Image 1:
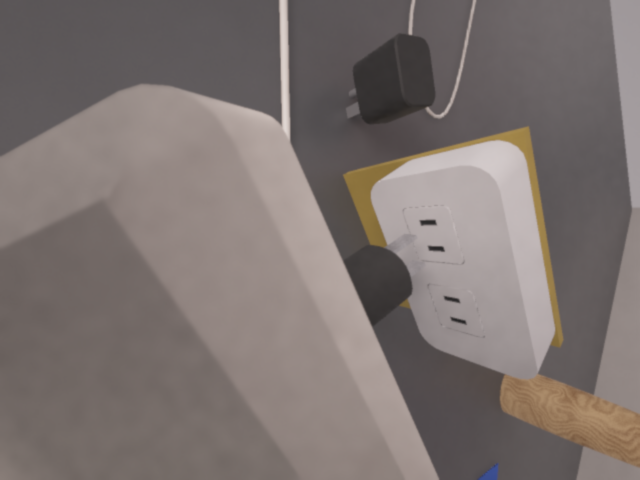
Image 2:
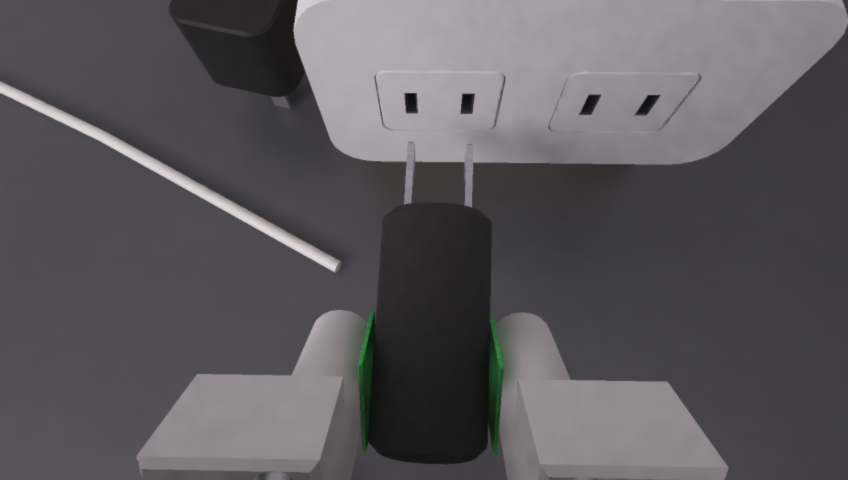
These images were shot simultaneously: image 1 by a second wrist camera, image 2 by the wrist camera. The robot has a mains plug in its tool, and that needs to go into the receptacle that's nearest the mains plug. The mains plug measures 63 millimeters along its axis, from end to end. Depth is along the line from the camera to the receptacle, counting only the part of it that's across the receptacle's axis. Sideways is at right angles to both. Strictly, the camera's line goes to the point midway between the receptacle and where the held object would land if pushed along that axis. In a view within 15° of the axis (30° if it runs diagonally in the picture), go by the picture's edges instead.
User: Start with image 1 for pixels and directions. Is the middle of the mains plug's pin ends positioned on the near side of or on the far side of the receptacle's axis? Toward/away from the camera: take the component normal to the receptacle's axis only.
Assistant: Far side
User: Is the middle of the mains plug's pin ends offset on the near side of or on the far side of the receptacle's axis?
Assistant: Far side
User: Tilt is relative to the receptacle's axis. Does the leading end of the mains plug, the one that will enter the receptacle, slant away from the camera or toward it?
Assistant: toward
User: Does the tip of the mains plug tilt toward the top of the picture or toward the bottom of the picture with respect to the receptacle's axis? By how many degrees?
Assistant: 7° down
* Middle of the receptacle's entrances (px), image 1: x=432, y=235
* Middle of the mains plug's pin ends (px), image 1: x=415, y=249
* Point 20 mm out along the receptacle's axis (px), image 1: x=406, y=261
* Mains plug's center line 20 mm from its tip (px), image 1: x=380, y=274
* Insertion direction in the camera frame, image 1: [0.70, -0.50, 0.50]
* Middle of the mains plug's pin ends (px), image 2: x=440, y=147
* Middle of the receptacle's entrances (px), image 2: x=439, y=103
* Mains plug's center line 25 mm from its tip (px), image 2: x=435, y=258
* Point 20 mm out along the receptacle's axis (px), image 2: x=438, y=183
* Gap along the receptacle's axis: 1.04 cm
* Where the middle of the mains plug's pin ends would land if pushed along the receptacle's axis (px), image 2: x=440, y=108
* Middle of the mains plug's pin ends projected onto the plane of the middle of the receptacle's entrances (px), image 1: x=428, y=236
